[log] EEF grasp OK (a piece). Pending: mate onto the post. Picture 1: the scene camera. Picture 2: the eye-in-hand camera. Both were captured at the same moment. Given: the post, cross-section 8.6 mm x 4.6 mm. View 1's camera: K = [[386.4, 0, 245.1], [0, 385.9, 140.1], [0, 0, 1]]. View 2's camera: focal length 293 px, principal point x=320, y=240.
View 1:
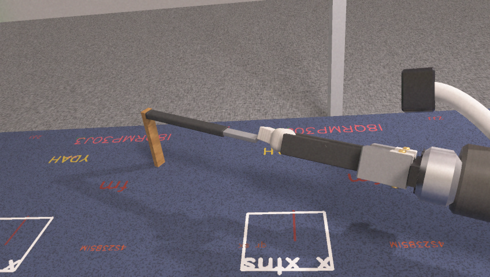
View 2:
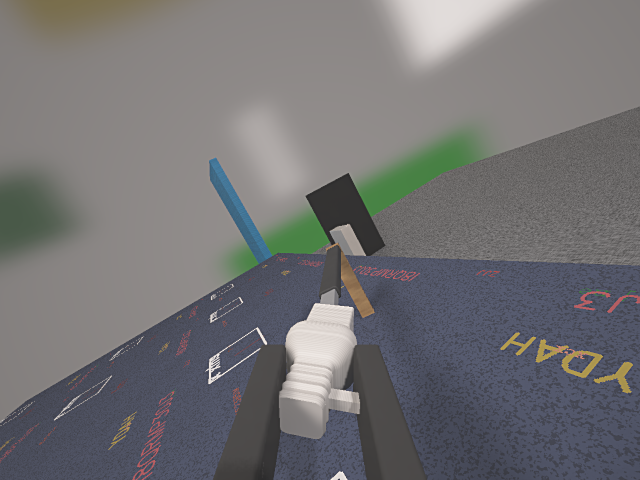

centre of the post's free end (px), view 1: x=257, y=139
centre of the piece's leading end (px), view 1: x=263, y=133
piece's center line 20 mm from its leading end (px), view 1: x=280, y=139
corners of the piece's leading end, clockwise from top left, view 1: x=259, y=126, x=270, y=127, x=267, y=139, x=256, y=139
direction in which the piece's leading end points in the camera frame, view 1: [-0.74, -0.29, 0.61]
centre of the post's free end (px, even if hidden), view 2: x=326, y=328
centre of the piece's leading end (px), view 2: x=333, y=318
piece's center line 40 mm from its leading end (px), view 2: x=308, y=392
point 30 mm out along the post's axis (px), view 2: x=322, y=373
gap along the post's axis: 3.6 mm
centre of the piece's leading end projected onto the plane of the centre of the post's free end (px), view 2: x=334, y=314
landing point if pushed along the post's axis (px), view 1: x=260, y=132

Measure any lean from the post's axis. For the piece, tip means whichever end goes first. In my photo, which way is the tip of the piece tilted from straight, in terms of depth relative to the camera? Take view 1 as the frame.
Away from the camera

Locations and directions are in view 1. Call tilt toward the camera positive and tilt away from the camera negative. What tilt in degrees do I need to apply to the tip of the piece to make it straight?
+8°

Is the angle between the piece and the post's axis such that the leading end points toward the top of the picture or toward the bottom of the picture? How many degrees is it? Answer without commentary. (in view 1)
up, 6°

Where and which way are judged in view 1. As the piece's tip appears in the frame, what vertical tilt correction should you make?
Tip tilted down

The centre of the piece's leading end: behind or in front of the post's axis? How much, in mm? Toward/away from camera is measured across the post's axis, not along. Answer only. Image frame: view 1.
behind, 2.3 mm

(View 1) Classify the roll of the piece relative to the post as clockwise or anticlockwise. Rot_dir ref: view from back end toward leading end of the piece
clockwise

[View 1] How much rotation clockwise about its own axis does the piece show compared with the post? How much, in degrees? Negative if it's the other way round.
28

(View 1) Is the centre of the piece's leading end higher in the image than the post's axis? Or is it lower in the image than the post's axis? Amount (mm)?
higher, 7.0 mm
